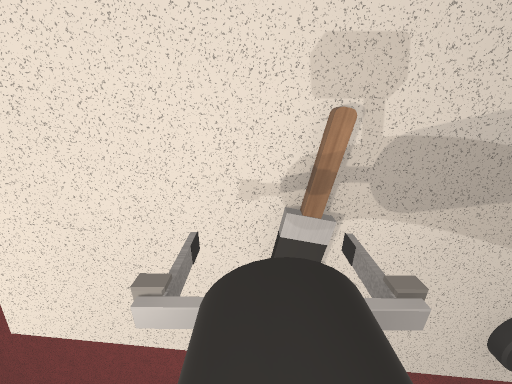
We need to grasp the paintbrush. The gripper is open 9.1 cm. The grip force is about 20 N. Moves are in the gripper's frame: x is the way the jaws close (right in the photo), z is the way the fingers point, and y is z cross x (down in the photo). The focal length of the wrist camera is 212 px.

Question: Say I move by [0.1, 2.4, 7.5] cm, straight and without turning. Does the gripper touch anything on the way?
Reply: Yes

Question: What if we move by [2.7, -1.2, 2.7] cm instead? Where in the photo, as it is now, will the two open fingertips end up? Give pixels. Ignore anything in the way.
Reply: [243, 205] and [367, 207]

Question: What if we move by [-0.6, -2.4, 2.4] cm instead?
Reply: [195, 190] and [326, 192]
